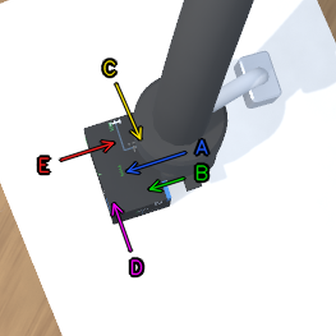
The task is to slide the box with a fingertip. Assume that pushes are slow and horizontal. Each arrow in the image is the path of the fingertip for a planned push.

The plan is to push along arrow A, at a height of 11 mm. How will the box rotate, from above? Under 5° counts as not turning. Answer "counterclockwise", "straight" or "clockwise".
straight
